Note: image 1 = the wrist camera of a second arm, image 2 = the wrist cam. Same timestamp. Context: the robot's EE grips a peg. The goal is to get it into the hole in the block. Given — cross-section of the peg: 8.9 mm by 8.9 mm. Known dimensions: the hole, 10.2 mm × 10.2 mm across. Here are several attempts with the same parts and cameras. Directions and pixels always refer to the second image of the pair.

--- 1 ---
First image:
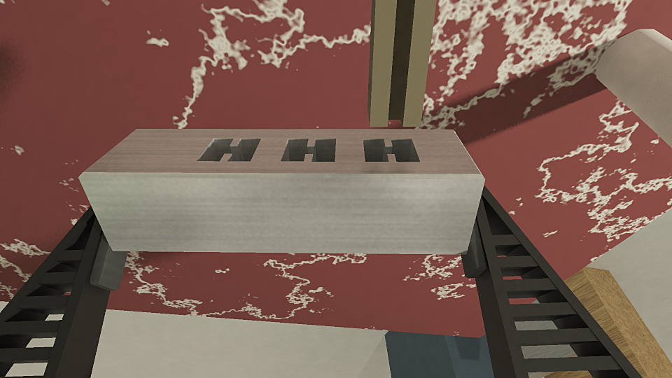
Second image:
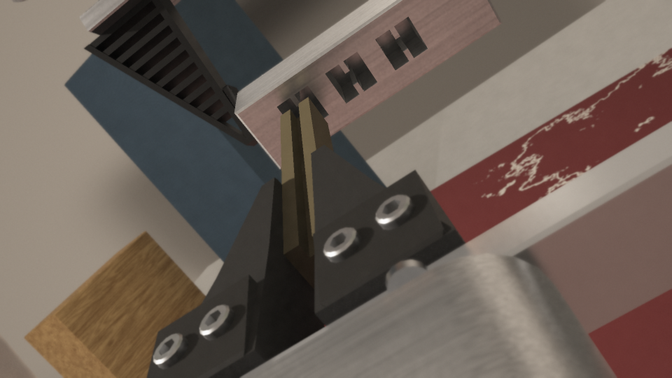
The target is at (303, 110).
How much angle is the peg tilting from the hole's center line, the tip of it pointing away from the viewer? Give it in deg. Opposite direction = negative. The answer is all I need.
0
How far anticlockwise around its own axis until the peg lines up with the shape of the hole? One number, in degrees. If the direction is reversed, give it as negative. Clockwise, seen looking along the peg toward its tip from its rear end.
0
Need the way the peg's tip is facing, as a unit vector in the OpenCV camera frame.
[-0.09, -0.45, 0.89]

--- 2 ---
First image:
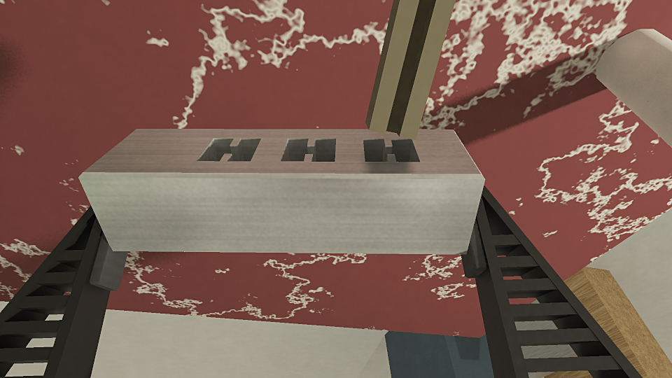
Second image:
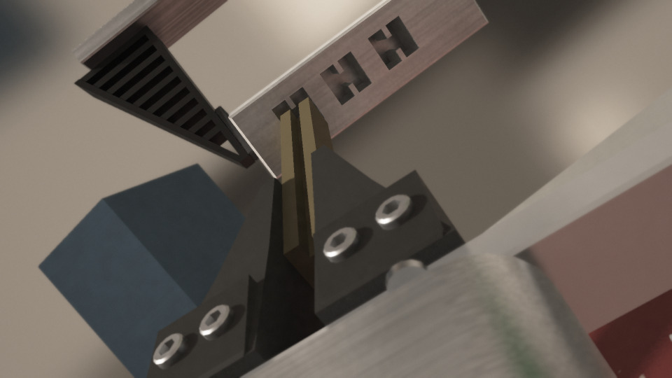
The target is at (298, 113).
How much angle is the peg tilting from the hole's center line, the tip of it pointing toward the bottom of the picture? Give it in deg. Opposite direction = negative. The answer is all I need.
-17
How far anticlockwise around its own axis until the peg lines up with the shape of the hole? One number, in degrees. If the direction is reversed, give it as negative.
0
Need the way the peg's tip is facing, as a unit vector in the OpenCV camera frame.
[-0.09, -0.45, 0.89]

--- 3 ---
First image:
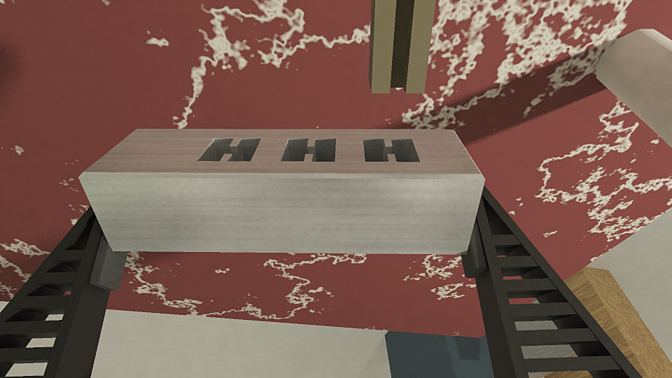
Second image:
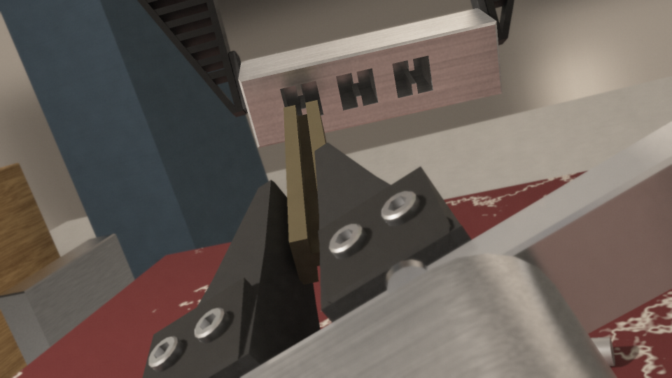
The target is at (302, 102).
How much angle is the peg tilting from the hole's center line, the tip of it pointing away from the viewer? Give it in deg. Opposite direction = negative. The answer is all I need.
0
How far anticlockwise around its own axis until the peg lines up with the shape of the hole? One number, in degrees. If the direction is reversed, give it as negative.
0
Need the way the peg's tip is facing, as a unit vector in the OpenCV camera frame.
[-0.09, -0.45, 0.89]

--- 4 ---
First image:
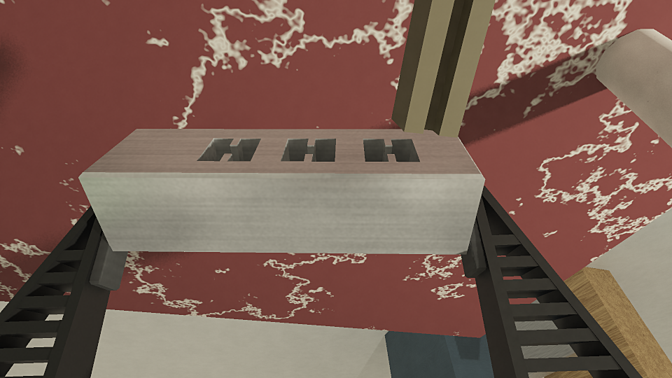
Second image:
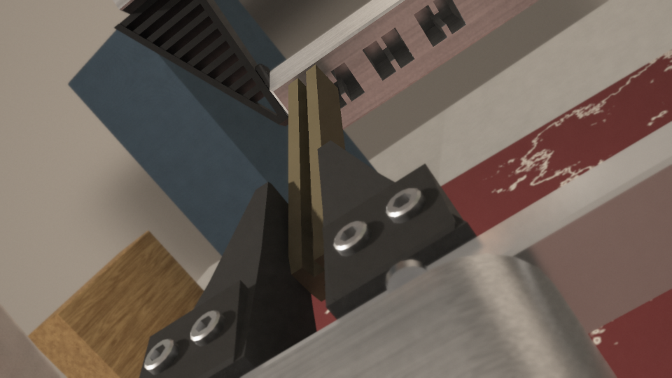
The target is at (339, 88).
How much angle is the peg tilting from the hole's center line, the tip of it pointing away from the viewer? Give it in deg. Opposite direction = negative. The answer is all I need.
-11
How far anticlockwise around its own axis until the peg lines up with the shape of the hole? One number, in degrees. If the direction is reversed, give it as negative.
-6
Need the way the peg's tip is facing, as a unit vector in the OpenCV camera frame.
[-0.06, -0.63, 0.78]

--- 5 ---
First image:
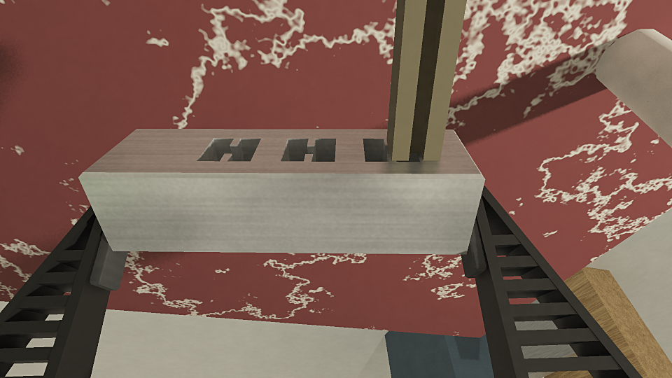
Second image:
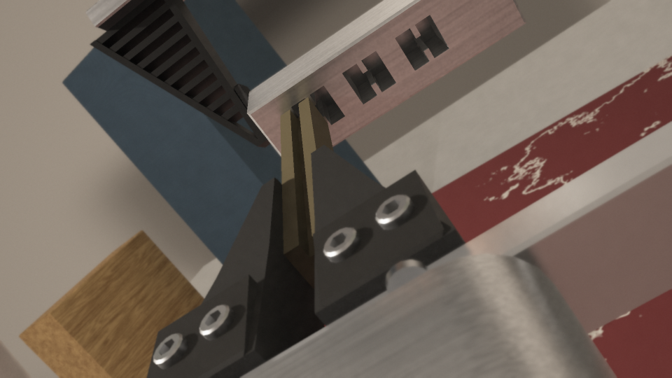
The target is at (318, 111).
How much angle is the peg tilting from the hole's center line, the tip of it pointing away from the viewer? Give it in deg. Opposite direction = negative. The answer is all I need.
0
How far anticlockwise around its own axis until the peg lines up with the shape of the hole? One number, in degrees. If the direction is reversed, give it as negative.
-1
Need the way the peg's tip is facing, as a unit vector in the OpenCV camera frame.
[-0.09, -0.45, 0.89]
